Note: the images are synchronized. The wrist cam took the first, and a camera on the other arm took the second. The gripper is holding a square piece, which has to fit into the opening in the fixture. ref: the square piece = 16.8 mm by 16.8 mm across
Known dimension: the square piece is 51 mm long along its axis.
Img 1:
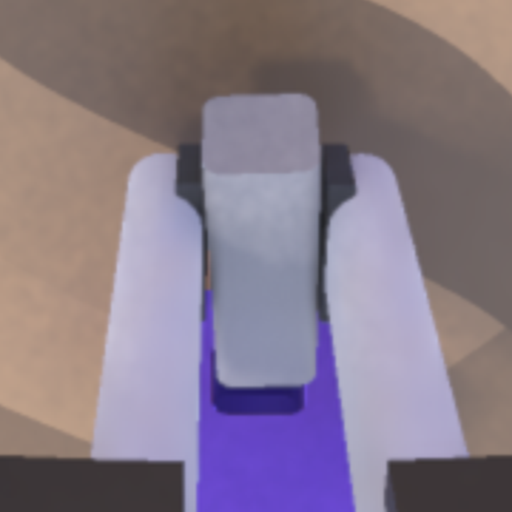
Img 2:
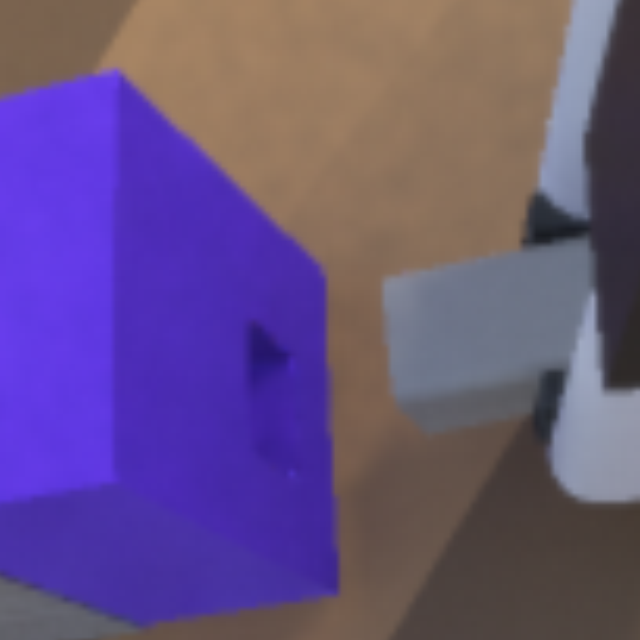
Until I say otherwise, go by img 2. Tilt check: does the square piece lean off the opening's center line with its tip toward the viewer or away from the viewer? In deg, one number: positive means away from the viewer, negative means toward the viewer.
-2
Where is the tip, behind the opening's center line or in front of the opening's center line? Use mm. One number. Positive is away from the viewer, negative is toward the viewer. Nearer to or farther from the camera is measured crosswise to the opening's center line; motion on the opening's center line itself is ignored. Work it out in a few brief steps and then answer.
Img 2: tip at (407, 357), opening at (274, 400)
Img 1: tip at (265, 347), opening at (258, 375)
Let g be the gap along the axis, d the offset away from img 2's camera, and s the offset downward in img 2
s ≈ -2.5 mm
In img 2 it looks 17.1 mm out along the axis: 0.94 g + 0.35 d = 17.1
In img 1 it looks 5.1 mm out along the axis: 0.57 g + 0.76 d + 0.32 s = 5.1
Solving: g = 21.2 mm, d = -8.2 mm
Final answer: -8.2
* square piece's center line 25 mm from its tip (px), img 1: (263, 252)
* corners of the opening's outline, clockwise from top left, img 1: (213, 339), (302, 340), (305, 412), (213, 412)
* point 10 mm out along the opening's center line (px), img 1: (260, 345)
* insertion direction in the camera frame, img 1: [-0.02, 0.81, 0.59]
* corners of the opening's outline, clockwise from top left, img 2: (247, 318), (296, 357), (301, 480), (251, 448)
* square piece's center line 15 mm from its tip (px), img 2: (523, 333)
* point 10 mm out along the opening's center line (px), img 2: (345, 388)
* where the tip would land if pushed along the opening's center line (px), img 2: (248, 385)
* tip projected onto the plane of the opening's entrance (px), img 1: (261, 413)
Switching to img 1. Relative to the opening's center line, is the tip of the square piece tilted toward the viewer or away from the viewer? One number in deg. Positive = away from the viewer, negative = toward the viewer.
-1
